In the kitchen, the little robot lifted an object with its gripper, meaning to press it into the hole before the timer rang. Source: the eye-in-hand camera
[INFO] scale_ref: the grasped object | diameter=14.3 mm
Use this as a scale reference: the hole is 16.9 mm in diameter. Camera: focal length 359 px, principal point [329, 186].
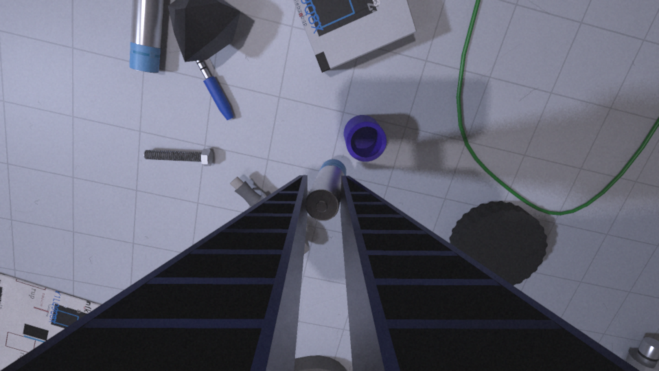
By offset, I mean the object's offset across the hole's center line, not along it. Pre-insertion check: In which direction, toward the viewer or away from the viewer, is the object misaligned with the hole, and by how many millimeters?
Away from the viewer, 10.9 mm
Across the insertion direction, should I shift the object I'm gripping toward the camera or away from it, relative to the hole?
I should shift it toward the camera.
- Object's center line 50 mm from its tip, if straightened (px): [336, 207]
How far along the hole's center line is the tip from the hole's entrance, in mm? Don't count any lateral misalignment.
Unclear when looking along the axis: probably 0 to 6 mm. A look from the side would settle it.
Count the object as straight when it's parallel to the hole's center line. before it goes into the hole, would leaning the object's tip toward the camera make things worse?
no
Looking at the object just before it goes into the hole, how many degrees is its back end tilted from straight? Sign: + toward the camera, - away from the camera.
+2.5°
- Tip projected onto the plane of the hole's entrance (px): [333, 171]
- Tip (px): [333, 171]
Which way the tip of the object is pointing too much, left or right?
It points too much to the right.
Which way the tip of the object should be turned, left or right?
It should be turned to the left.
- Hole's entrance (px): [366, 142]
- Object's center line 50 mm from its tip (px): [321, 205]
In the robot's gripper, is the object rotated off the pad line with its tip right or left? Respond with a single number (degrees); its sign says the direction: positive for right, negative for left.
6.9
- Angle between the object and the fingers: 6.9°
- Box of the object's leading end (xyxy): [320, 158, 346, 183]
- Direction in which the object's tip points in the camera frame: [0.11, -0.32, 0.94]
